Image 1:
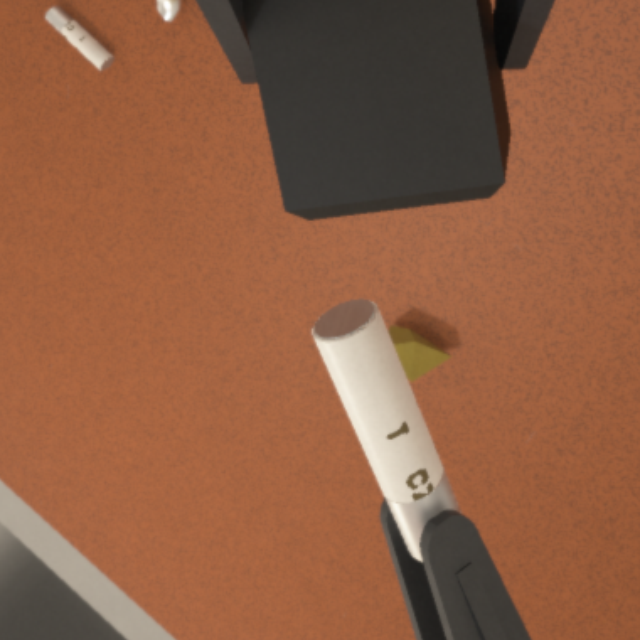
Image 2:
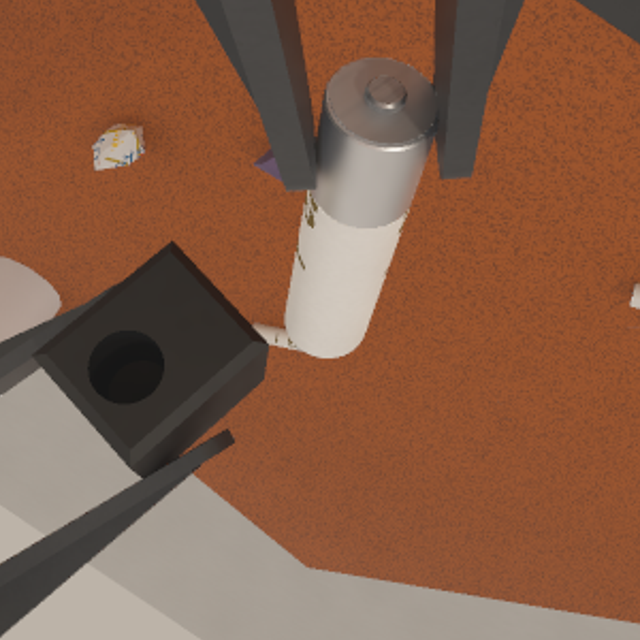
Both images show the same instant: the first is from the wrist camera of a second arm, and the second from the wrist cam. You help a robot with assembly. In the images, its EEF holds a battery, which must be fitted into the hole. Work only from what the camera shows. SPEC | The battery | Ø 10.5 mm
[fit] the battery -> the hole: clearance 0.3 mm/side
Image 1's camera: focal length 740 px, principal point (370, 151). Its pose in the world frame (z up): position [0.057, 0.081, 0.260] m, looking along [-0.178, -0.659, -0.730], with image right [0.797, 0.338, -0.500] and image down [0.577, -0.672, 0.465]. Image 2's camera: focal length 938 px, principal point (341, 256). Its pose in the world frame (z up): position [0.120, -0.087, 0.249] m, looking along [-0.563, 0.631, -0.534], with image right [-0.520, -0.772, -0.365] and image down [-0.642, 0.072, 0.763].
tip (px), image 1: (344, 318)
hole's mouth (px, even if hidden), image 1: (409, 191)
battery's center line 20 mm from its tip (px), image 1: (389, 423)
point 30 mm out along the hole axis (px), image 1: (453, 436)
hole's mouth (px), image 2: (126, 366)
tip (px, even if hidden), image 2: (325, 321)
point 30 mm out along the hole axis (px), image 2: (97, 317)
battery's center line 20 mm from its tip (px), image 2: (346, 241)
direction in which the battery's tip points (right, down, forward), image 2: [-0.13, 0.50, 0.86]
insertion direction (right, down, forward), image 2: [-0.10, 0.30, 0.95]
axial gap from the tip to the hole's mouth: 23.0 mm
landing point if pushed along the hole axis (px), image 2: (312, 357)
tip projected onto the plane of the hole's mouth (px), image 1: (314, 168)
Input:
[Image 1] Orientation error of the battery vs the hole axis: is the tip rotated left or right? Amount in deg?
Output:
10° left
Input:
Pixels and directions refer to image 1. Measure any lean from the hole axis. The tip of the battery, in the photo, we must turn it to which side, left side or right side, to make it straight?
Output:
right
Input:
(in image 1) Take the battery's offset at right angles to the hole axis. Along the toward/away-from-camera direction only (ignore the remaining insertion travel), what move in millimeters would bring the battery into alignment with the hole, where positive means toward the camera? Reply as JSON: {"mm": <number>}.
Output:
{"mm": 25.0}
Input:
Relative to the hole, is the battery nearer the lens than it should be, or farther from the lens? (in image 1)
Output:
Farther
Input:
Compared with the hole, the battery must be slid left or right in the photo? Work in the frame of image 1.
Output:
Right
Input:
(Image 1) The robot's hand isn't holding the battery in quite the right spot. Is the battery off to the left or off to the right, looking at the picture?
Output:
It's off to the left.
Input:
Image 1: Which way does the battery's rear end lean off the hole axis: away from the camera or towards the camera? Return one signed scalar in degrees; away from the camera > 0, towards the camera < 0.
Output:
7
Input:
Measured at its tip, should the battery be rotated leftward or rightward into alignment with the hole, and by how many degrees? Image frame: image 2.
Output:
Rightward, 2°
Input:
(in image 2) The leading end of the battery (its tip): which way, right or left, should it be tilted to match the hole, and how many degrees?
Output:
Right, 2°
